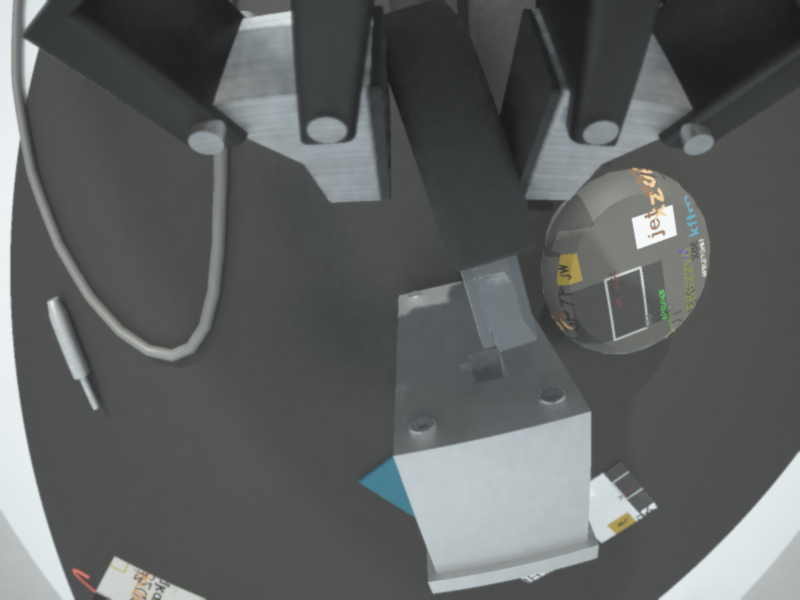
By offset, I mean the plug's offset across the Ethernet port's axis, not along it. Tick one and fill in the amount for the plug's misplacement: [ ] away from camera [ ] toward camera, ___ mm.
Toward camera, 11.8 mm

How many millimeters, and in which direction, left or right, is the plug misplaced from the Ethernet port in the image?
5.6 mm, right

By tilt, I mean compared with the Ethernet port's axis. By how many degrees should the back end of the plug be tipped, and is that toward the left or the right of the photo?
5°, toward the right.

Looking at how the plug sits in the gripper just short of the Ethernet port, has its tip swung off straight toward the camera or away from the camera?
Its tip has swung 8° toward the camera.
